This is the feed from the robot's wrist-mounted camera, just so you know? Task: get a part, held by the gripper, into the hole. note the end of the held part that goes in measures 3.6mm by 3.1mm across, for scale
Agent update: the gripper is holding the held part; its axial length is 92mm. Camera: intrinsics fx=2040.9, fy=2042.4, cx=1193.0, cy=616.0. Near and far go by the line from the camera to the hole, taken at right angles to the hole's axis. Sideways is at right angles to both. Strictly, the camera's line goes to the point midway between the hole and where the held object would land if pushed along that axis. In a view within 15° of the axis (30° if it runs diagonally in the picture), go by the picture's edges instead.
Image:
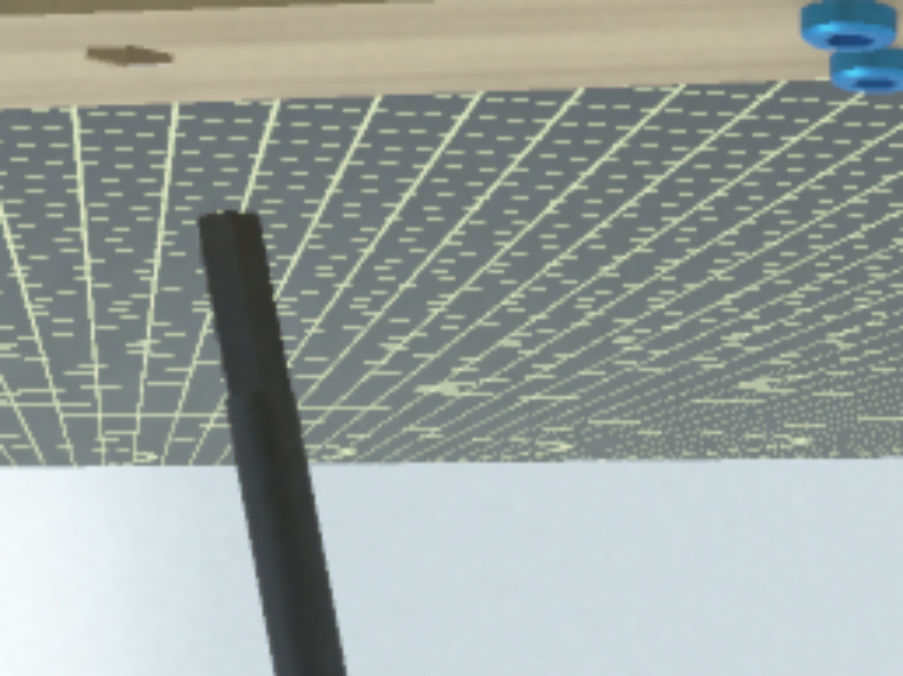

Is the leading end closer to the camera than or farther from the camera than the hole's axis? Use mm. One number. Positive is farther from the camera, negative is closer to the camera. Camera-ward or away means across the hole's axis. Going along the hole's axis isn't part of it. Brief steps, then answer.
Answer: Leading end at [226, 218], hole at [130, 57]
Gap along the axis ≈ 6.3 mm
Pushed straight in, it lands at [220, 101]
Its miss has a component of 38.4 px farther from the camera
Scale that way ≈ 4.45 px/mm
Offset = 38.4 / 4.45 = 8.6 mm
Final answer: 8.6
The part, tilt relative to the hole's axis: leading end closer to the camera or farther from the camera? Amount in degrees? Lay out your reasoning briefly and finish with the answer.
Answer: If it were straight, the part would be seen about 80° from end-on
It's seen about 74° from end-on
Its rear end leans 80 - 74 = 6° closer to the camera, so its leading end points farther from the camera
Final answer: 6 degrees farther
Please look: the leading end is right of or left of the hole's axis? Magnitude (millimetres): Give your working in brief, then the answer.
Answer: Leading end at [226, 218], hole at [130, 57]
Gap along the axis ≈ 6.3 mm
Pushed straight in, it lands at [220, 101]
Its miss has a component of 88.1 px right
Scale that way ≈ 21.49 px/mm
Offset = 88.1 / 21.49 = 4.1 mm
Final answer: 4.1 mm right
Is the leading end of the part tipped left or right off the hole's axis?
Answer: Left
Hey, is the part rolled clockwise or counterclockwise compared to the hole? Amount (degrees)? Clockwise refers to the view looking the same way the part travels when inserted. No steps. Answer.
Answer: 2 degrees counterclockwise
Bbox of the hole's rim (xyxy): [86, 47, 174, 67]
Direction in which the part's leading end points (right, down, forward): [-0.19, -0.98, 0.03]
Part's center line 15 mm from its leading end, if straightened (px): [241, 494]
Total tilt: 10 degrees
